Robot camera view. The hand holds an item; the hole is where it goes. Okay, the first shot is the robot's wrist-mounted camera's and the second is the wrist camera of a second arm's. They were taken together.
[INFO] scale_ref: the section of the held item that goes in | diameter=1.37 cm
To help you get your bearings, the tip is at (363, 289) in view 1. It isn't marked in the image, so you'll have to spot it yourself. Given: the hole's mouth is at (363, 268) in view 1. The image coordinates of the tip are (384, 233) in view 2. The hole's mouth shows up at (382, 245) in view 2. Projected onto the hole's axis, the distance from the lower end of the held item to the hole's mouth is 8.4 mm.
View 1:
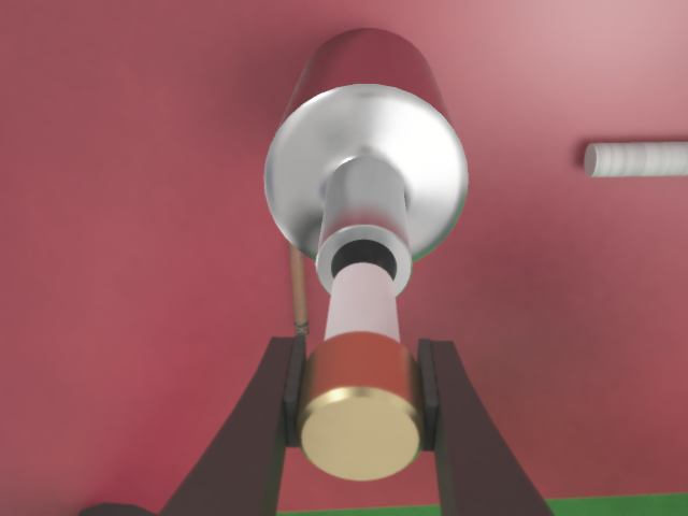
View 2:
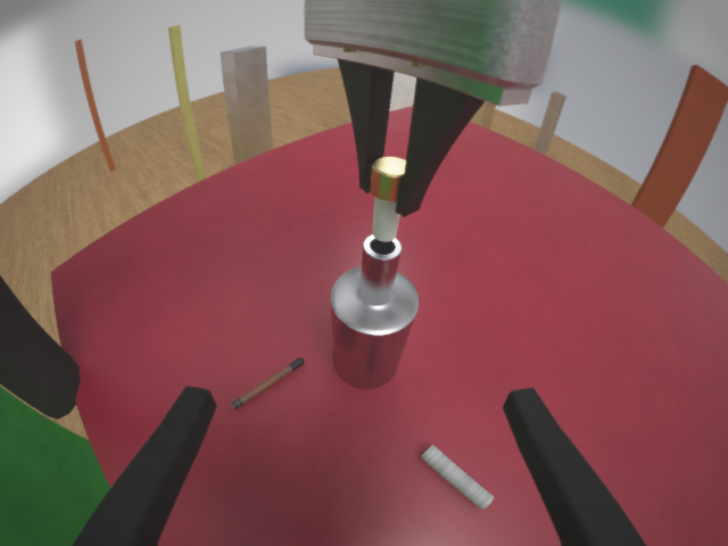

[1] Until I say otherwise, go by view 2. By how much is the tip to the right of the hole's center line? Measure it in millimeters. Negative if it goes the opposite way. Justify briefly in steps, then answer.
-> Tip at (384, 233), hole at (382, 245)
Gap along the axis ≈ 8.4 mm
Pushed straight in, it lands at (382, 245)
Its miss has a component of 0.0 px to the left
Scale that way ≈ 1.83 px/mm
Offset = 0.0 / 1.83 = 0.0 mm
Answer: 0.0
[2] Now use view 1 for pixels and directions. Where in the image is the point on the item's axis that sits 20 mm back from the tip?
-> (361, 351)
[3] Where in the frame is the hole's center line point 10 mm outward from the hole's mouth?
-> (363, 293)
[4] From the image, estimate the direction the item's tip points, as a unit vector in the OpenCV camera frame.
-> [0.04, -0.50, 0.86]
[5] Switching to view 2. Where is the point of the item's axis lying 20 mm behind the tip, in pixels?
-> (388, 202)
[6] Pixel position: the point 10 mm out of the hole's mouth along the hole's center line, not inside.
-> (384, 231)
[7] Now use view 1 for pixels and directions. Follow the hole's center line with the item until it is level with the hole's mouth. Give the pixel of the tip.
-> (363, 268)
